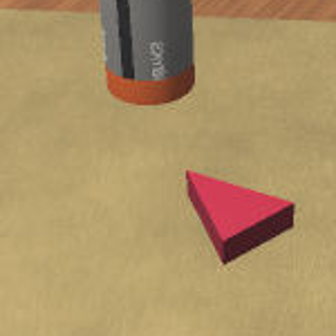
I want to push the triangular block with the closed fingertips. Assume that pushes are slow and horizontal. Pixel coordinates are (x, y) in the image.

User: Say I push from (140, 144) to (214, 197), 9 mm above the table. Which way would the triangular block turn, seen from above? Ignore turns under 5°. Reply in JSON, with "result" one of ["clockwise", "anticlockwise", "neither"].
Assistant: {"result": "neither"}
